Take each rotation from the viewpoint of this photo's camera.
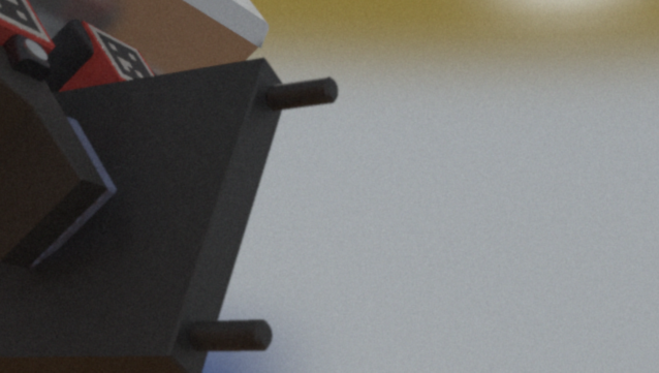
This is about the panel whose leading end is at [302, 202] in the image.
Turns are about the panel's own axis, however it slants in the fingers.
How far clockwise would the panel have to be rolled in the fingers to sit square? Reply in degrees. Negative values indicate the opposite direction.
-23
